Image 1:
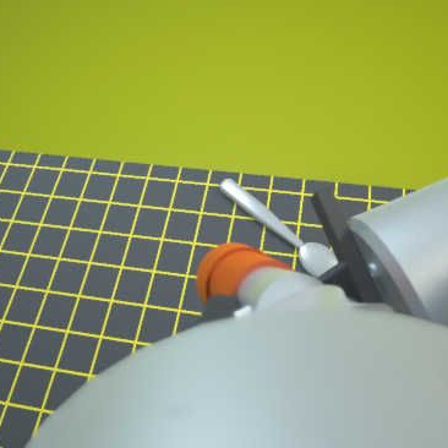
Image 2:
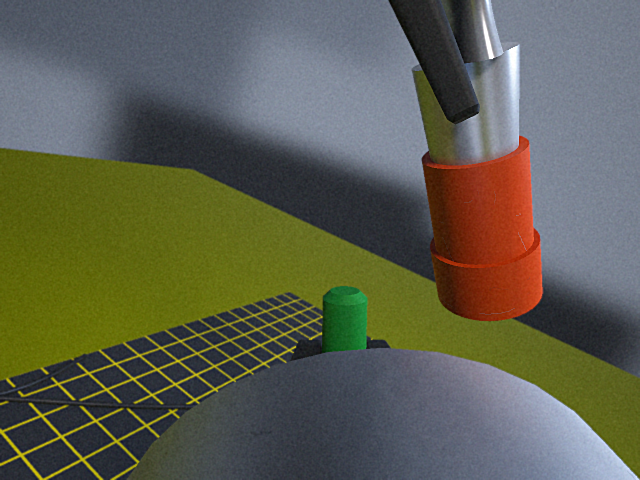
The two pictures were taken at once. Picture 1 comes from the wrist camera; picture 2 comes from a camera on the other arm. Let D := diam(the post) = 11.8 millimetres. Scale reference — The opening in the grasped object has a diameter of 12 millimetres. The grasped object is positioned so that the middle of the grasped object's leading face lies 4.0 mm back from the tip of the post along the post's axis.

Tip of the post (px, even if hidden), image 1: (231, 397)
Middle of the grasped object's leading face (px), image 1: (231, 279)
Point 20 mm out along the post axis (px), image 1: (227, 415)
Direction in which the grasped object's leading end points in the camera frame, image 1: [-0.28, 0.07, 0.96]
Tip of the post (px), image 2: (344, 290)
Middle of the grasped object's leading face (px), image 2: (487, 291)
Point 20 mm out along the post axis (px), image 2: (345, 214)
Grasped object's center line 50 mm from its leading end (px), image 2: (463, 64)
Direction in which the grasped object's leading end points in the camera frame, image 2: [0.26, 0.87, 0.42]
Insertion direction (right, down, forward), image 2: [0.00, 0.98, 0.19]
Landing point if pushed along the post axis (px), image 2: (486, 307)
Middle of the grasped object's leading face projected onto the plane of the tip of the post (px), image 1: (232, 279)

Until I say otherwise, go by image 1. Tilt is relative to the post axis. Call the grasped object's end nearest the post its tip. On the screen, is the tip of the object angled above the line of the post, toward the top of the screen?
Yes

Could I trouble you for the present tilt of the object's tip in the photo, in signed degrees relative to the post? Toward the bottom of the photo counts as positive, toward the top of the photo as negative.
-8°

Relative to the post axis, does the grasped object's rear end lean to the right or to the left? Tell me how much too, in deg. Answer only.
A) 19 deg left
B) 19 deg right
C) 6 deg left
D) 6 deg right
B

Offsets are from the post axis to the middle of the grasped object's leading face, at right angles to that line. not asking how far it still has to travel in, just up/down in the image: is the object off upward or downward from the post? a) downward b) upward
b

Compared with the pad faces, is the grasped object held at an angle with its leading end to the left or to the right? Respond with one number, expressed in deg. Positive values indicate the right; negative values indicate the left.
-18

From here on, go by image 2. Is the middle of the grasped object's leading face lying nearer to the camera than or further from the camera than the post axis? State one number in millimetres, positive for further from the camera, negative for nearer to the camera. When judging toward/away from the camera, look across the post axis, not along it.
-5.3

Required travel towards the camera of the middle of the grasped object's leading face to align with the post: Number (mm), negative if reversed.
-5.3
